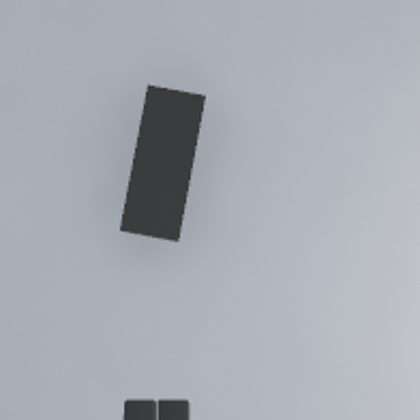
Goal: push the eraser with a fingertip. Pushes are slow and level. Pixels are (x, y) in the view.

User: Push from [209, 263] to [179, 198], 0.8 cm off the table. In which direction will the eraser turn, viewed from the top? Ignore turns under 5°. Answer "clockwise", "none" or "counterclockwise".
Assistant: clockwise
